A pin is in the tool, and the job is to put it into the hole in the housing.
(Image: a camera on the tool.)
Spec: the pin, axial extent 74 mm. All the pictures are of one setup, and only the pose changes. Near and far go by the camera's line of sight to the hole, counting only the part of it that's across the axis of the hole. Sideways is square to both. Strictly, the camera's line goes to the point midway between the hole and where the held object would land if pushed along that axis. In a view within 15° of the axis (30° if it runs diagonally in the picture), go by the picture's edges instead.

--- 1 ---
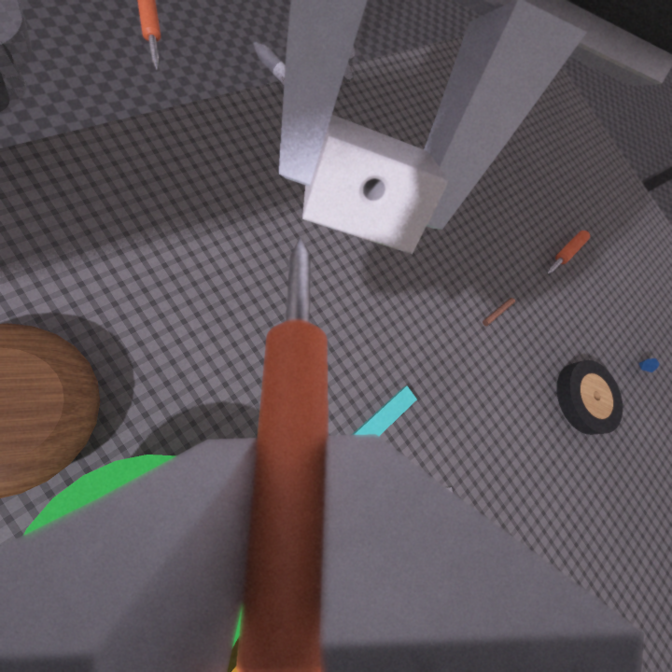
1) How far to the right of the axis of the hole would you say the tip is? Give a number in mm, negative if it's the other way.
-16

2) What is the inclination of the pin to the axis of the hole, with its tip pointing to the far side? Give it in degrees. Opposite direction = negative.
-16

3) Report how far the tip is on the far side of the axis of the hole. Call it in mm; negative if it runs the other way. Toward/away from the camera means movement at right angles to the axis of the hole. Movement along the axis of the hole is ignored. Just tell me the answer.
+8
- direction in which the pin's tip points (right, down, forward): [-0.02, -0.80, 0.59]
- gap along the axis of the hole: 2 mm

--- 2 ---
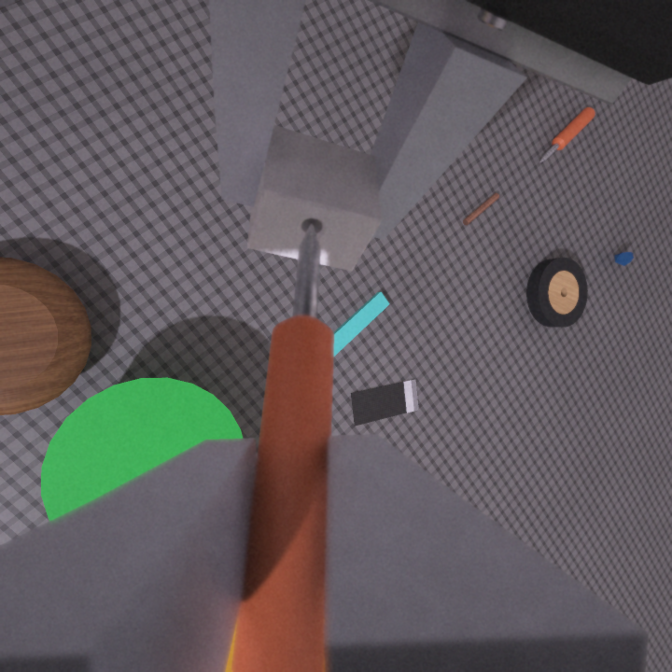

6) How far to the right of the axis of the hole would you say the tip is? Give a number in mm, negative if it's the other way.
0

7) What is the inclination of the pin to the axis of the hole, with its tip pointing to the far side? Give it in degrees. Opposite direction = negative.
0

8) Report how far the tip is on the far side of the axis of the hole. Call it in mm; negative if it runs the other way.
-4
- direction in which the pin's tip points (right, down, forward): [0.02, -0.85, 0.53]
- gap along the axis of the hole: 3 mm

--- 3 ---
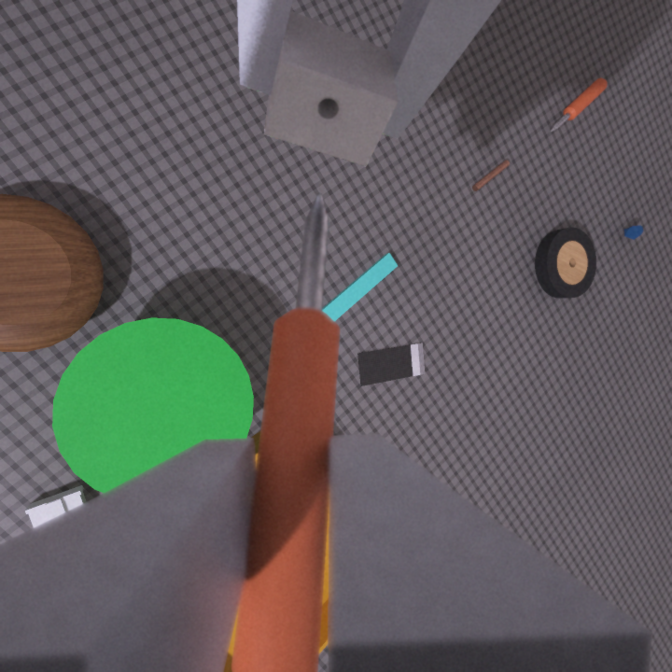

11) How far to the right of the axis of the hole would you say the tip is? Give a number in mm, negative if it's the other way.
-2

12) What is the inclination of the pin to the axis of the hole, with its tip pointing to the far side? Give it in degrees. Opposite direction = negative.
-11

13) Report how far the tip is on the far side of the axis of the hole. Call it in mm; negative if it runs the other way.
-1
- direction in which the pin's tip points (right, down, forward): [0.06, -0.93, 0.36]
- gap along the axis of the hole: 28 mm

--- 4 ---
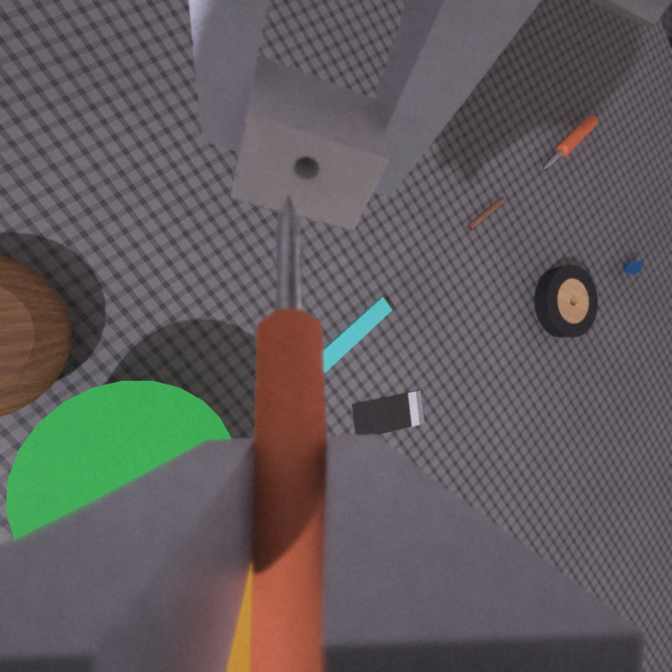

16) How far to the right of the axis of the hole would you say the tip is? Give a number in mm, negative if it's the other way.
-3

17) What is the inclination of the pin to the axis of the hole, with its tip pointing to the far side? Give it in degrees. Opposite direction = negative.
-14

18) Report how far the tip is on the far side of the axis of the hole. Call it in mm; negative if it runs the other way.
+3
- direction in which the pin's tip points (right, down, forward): [-0.05, -0.93, 0.37]
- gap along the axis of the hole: 3 mm

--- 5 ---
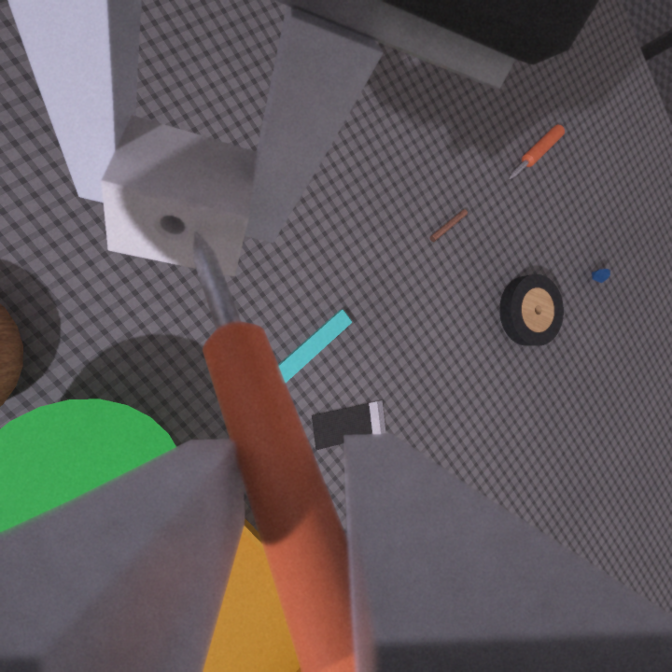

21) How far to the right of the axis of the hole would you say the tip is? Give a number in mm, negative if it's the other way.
+4
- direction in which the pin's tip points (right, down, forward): [-0.39, -0.80, 0.45]
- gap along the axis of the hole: 1 mm

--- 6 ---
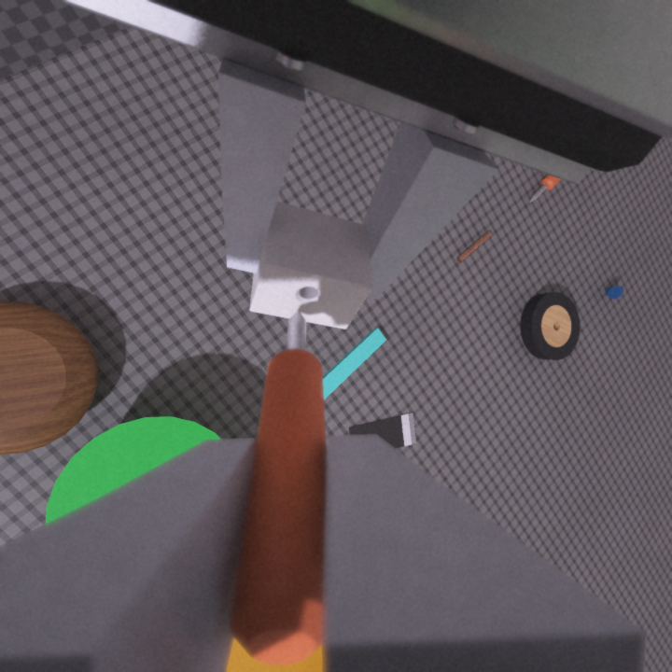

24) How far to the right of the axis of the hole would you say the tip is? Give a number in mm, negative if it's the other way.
-3

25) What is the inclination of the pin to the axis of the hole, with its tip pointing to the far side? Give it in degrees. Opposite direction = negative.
+26

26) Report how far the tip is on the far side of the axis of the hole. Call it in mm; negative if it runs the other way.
+6
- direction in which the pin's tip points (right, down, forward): [-0.06, -0.49, 0.87]
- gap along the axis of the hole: 0 mm

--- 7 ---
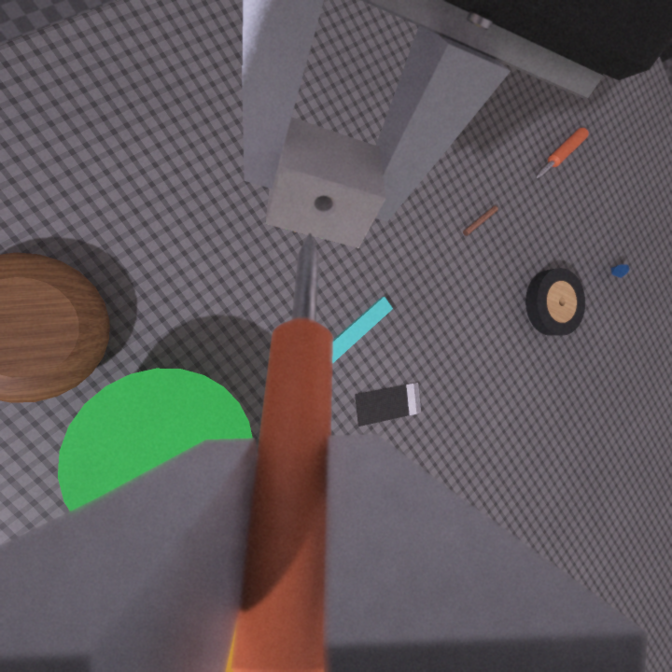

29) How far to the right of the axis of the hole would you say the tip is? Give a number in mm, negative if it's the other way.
-3

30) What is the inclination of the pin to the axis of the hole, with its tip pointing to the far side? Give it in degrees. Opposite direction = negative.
0

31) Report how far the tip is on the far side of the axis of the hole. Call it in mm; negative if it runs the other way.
-6
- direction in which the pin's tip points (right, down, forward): [0.01, -0.82, 0.57]
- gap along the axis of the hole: 17 mm

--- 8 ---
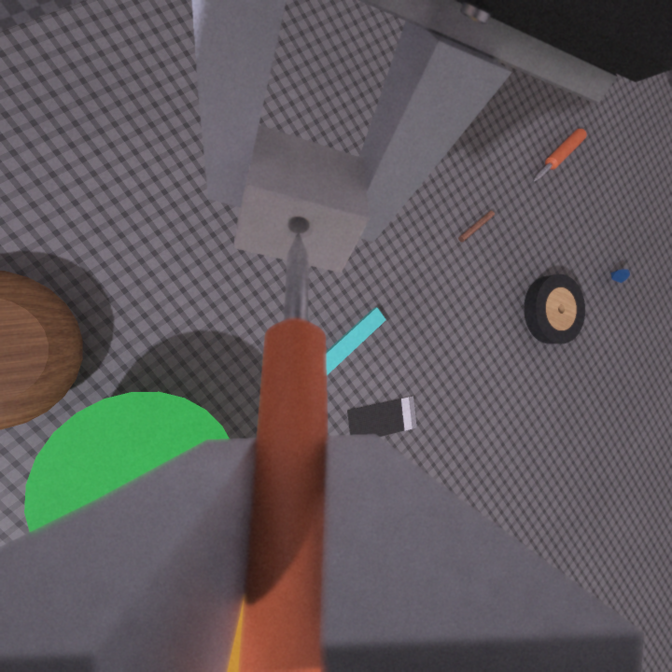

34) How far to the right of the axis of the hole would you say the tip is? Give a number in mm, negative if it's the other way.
0

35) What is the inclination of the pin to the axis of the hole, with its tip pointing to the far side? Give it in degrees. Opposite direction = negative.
0

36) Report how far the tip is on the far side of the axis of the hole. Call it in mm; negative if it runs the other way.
0
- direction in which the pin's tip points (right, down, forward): [-0.03, -0.82, 0.57]
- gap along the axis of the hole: 2 mm
